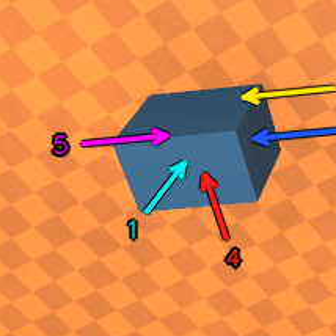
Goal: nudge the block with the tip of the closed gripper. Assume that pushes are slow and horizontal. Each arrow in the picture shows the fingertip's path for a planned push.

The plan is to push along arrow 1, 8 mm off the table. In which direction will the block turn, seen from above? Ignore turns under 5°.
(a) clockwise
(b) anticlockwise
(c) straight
a
